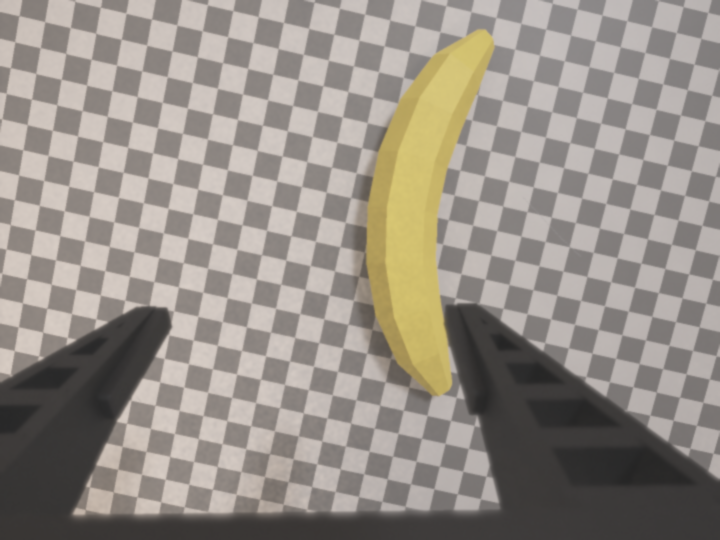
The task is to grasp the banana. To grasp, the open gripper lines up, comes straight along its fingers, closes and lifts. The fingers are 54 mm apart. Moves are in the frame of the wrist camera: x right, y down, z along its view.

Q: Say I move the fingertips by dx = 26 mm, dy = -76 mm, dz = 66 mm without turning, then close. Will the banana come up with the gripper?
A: No.

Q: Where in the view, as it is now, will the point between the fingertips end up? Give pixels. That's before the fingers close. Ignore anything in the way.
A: [406, 72]

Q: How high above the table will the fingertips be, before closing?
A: 38 mm
